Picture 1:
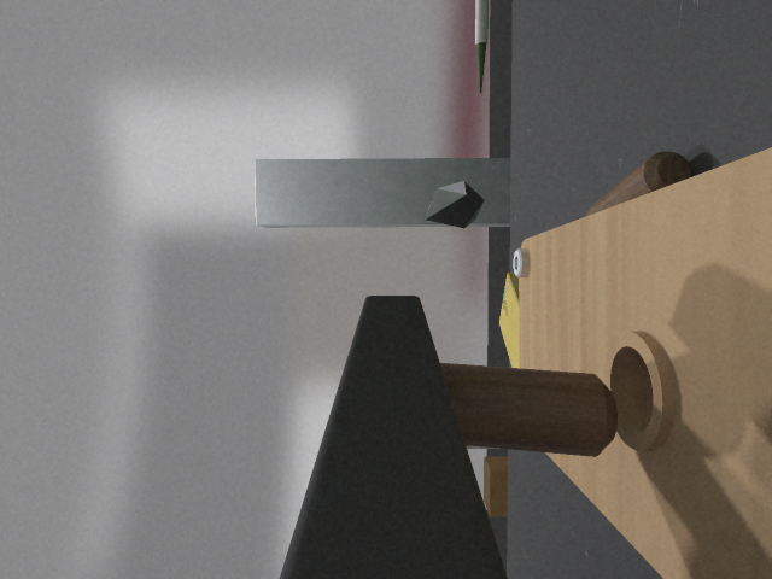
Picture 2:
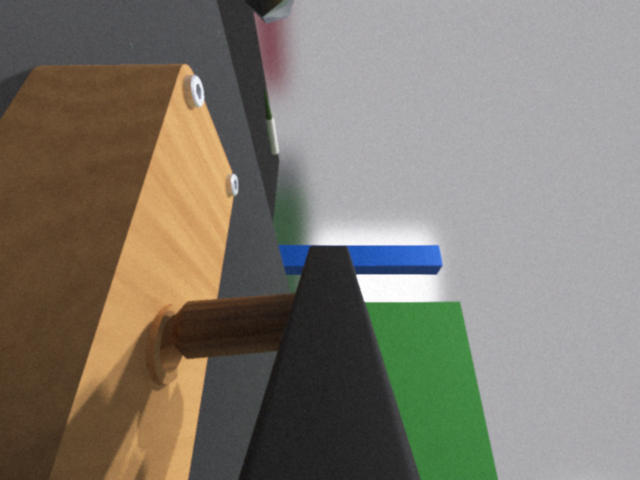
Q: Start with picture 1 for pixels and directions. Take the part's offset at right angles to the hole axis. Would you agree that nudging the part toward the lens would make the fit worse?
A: No
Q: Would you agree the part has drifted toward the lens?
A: No
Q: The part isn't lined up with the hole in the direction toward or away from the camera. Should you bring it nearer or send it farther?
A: Nearer
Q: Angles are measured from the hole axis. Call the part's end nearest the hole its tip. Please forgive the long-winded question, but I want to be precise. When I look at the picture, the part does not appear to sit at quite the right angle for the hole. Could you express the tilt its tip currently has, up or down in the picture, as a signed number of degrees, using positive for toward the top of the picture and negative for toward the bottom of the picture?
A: -5°
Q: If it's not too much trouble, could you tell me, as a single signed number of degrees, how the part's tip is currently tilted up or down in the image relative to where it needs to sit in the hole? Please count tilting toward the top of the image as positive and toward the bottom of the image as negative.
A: -5°
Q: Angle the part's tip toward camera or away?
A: away
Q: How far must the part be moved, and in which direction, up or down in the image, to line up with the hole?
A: 3 mm up
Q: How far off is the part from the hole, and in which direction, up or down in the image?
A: 3 mm down
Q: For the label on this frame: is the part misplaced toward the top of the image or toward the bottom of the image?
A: Bottom
